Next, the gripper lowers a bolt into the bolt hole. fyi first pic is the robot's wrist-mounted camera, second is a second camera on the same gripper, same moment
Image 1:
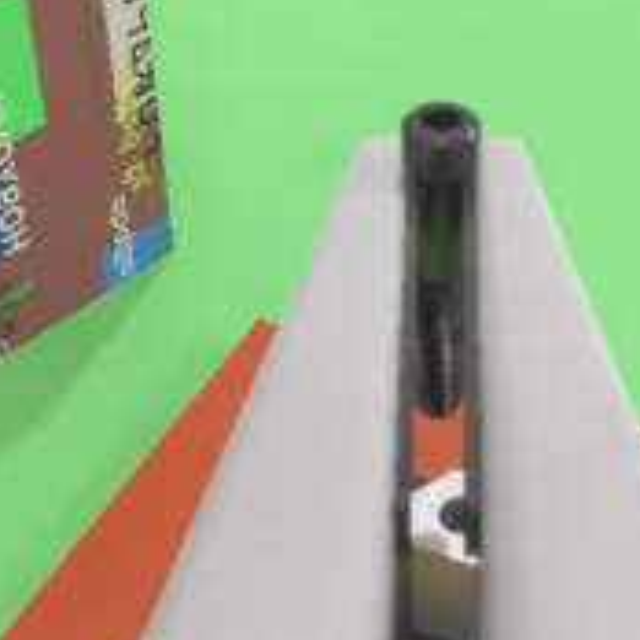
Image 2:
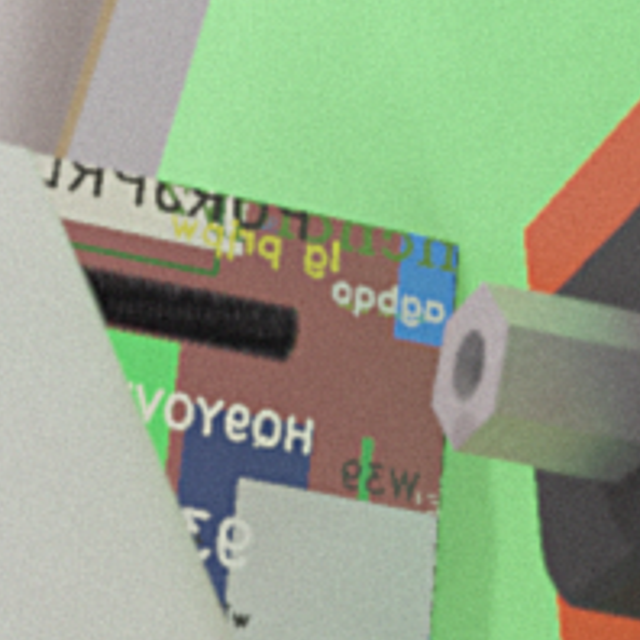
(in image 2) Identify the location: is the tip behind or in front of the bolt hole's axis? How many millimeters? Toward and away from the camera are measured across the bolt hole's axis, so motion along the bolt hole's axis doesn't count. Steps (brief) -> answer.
Image 2: tip at (289, 335), bolt hole at (468, 365)
Image 1: tip at (438, 404), bolt hole at (463, 515)
Let g be the gap along the axis, d the offset away from image 2's camera, and s the offset downward in image 2
s ≈ 0.4 mm
In image 2 it looks 11.5 mm out along the axis: 0.92 g + 0.39 d = 11.5
In image 1 it looks -2.4 mm across the axis (right is positive): -0.59 d - 0.81 s = -2.4
Solving: g = 11.0 mm, d = 3.5 mm
So: 3.5 mm behind
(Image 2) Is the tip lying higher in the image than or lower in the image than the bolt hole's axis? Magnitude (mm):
0.4 mm lower
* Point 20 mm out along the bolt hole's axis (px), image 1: (467, 347)
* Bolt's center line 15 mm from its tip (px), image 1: (439, 269)
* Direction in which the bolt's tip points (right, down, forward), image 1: [0.00, 0.84, 0.55]
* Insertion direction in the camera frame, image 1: [0.00, 0.84, 0.55]
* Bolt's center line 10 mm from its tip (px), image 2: (144, 305)
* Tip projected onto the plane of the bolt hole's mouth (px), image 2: (446, 367)
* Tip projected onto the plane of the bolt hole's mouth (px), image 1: (438, 492)
